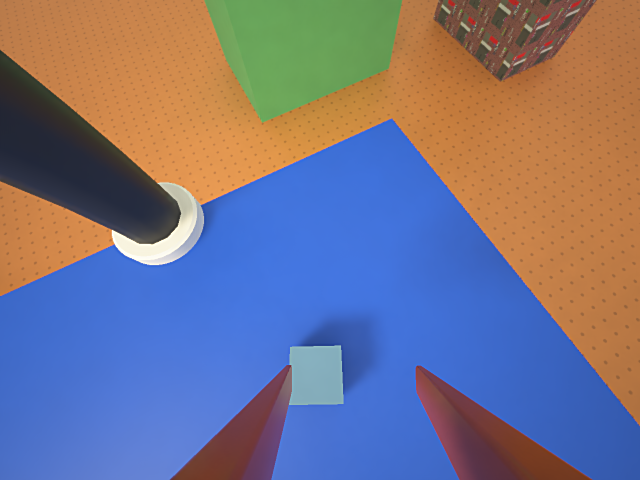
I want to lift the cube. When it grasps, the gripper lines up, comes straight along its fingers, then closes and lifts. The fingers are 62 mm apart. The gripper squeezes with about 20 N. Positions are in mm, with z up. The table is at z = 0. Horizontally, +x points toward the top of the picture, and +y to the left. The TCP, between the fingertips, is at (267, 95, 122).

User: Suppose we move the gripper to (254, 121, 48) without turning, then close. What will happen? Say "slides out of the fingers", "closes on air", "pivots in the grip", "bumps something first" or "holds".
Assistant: closes on air

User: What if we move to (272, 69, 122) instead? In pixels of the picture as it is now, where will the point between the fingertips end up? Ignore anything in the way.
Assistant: (405, 368)

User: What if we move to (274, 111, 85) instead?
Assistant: (324, 360)

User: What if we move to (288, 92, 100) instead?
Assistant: (355, 336)

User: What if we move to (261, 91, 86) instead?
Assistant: (356, 384)

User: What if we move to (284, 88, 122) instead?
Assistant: (366, 343)

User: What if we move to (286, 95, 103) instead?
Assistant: (349, 339)

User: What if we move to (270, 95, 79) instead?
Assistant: (348, 366)

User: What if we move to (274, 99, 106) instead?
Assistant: (343, 362)
